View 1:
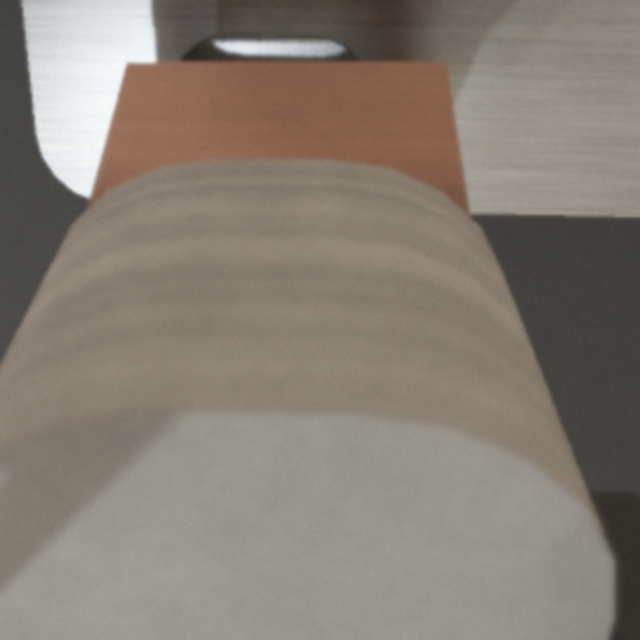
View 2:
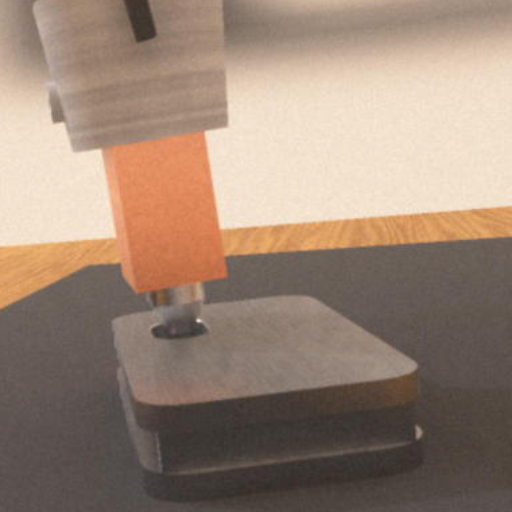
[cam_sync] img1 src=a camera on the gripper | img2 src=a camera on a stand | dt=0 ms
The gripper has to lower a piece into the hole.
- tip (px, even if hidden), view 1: (289, 93)
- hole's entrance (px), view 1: (270, 92)
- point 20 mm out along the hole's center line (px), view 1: (266, 165)
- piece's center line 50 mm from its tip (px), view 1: (276, 339)
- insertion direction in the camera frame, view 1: [0.02, -0.62, 0.79]
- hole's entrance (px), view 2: (179, 328)
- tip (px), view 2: (180, 329)
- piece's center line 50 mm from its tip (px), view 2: (149, 137)
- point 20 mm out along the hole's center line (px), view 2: (171, 253)
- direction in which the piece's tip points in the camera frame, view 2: [0.16, 0.98, 0.14]
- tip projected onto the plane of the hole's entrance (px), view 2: (180, 330)
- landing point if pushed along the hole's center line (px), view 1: (289, 92)
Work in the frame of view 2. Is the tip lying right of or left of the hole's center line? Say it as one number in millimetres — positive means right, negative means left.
0.3
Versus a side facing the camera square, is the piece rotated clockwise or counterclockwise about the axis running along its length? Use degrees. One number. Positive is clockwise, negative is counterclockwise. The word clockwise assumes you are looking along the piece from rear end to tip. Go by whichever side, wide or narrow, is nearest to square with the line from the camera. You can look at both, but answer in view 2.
-6.7
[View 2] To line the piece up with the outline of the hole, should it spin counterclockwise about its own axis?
no
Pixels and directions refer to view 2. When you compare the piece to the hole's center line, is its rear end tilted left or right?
left
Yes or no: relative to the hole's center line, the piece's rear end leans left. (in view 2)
yes
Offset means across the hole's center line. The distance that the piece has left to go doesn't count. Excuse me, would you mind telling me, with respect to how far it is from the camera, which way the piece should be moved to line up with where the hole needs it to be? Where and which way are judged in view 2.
Farther from the camera
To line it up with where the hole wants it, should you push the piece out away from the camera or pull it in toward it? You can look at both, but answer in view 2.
Push out
